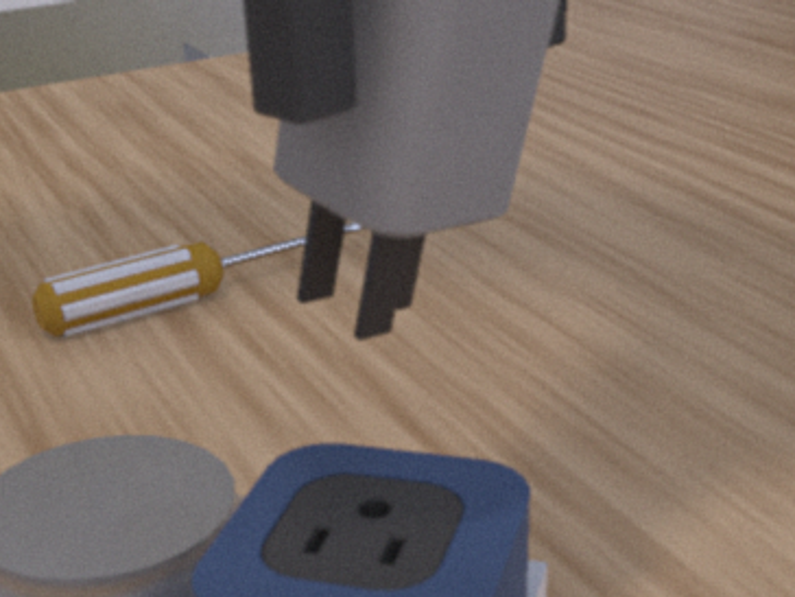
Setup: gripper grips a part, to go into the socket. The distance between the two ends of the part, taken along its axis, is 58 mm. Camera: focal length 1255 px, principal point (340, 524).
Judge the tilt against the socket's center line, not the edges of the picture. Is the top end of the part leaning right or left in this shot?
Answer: Right.

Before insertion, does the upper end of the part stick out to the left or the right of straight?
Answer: right

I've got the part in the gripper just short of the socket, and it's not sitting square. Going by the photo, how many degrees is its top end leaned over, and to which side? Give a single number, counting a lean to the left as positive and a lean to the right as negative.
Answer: -12°

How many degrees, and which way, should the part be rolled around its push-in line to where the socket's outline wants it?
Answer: 30° counterclockwise.

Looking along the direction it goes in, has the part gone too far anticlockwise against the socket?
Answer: No

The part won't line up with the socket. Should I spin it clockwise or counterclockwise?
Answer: Spin it 30° counterclockwise.

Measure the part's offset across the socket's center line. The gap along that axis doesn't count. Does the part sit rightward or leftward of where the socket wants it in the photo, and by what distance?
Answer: Rightward, 2.4 mm

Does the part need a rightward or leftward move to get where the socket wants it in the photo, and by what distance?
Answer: Leftward, 2.4 mm

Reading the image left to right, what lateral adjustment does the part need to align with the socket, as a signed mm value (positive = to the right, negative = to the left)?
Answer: -2.4 mm

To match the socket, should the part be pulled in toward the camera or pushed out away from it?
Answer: Pulled in

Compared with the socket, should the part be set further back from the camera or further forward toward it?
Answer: Further forward
